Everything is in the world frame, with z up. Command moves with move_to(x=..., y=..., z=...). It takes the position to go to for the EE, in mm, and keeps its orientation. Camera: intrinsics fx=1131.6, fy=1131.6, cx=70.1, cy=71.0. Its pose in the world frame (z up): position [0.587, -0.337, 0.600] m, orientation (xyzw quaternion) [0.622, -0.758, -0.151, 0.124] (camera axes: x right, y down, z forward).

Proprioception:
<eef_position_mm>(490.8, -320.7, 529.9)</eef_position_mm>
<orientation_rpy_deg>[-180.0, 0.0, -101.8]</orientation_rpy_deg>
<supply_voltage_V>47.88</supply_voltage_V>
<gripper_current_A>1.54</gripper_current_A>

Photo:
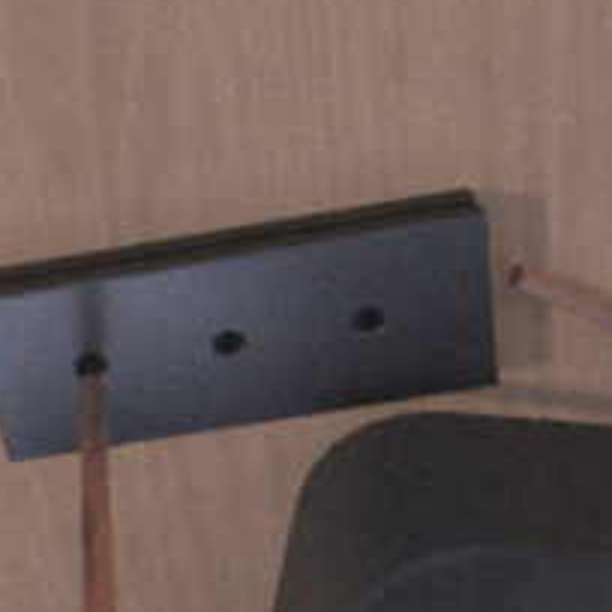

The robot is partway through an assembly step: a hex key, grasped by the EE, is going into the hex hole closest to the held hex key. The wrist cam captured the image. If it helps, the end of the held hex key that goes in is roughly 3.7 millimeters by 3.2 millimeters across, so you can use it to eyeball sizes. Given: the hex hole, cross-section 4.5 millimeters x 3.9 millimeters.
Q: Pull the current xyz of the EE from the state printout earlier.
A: (490.8, -320.7, 529.9)
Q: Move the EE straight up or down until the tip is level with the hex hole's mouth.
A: move_to(x=490.8, y=-320.7, z=526.6)
